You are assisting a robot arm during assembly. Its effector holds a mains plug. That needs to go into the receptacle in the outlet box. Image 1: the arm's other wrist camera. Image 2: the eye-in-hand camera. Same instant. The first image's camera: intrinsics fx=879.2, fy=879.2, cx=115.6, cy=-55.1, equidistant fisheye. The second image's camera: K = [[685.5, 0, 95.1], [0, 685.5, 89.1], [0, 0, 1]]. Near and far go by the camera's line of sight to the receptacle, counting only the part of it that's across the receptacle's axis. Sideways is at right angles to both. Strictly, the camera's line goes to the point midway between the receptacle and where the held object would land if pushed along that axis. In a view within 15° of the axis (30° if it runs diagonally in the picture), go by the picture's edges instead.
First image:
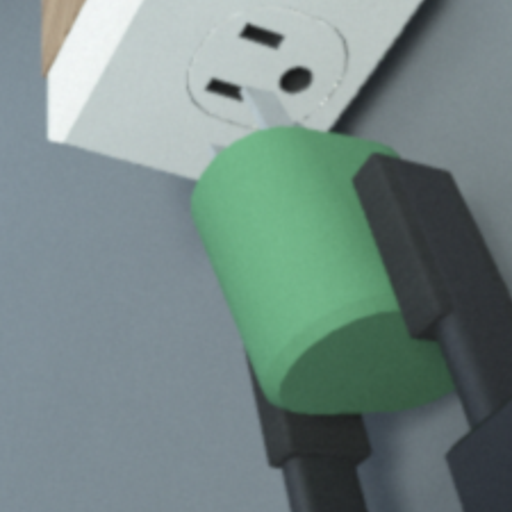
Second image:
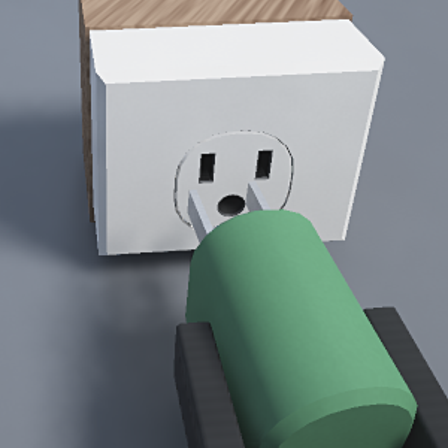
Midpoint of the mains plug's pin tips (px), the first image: (264, 125)
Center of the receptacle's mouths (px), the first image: (268, 71)
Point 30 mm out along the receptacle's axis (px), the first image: (309, 191)
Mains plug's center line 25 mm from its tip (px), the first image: (319, 222)
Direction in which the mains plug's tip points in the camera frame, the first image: [-0.21, -0.44, 0.87]
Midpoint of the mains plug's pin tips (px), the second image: (218, 212)
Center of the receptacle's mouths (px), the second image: (233, 185)
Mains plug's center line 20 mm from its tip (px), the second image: (252, 288)
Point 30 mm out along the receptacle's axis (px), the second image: (273, 285)
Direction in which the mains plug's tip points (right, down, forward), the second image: [-0.18, -0.58, 0.80]
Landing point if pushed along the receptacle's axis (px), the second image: (209, 187)
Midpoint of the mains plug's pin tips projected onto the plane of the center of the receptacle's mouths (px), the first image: (254, 93)
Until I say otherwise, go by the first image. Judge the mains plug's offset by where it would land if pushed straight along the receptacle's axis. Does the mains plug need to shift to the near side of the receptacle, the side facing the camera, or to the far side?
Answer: near
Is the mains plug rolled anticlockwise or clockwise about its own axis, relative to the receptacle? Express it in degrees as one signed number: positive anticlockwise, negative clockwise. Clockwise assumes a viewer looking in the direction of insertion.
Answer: +1
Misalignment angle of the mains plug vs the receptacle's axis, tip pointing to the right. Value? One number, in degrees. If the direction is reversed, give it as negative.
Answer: -8
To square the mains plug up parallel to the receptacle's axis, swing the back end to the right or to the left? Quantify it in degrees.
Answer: 8 degrees left
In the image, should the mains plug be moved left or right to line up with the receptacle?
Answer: Right
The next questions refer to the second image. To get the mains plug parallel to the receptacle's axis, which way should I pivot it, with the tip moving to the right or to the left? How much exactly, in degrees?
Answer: 4 degrees right
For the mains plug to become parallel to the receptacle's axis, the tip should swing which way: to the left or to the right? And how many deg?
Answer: 4 degrees right
